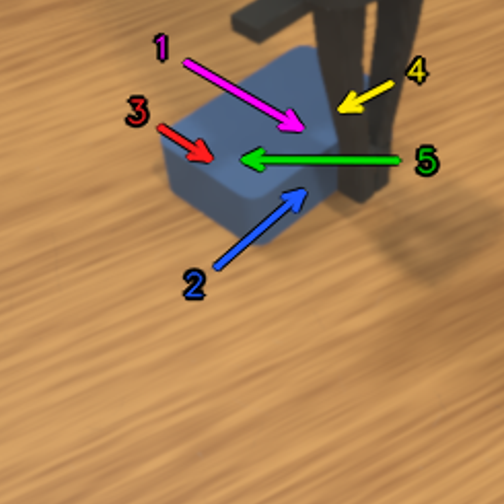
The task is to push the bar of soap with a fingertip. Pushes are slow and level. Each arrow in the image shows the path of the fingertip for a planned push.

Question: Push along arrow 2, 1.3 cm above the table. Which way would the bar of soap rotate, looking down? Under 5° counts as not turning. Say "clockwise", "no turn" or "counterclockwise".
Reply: counterclockwise
